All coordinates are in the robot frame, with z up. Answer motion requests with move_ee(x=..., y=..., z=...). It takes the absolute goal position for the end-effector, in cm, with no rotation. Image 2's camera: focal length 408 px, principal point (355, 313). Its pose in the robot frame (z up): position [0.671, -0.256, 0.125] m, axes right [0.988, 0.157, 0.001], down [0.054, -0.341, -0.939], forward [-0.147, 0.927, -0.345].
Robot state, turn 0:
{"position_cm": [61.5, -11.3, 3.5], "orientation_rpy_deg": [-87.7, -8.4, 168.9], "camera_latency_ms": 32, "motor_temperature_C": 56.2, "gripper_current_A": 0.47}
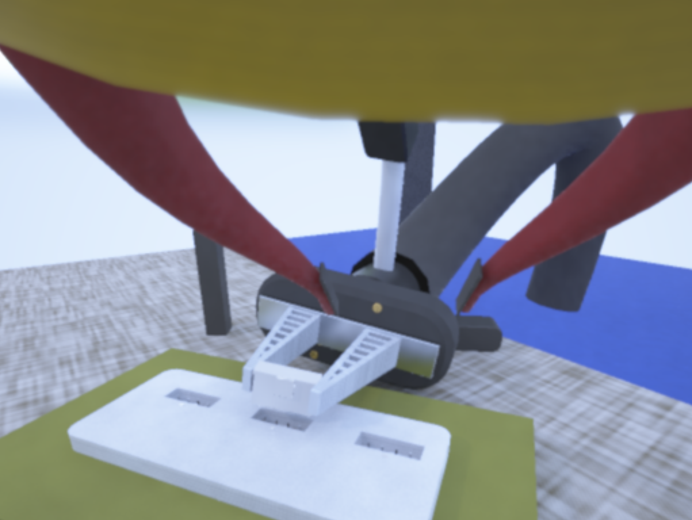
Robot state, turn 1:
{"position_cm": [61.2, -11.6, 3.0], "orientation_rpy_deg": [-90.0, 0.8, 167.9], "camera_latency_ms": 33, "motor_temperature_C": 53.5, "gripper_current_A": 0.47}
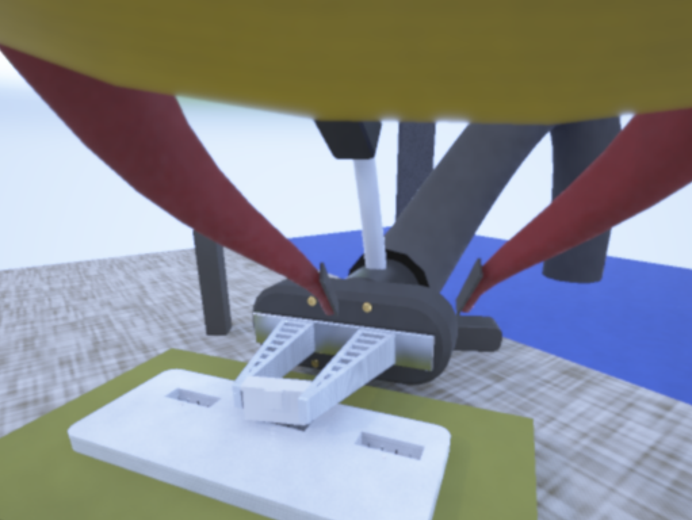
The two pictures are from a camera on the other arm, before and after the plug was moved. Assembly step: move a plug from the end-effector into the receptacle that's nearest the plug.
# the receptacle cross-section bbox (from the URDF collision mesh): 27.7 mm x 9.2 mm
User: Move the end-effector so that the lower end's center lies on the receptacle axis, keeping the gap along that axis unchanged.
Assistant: move_ee(x=61.3, y=-11.3, z=3.0)
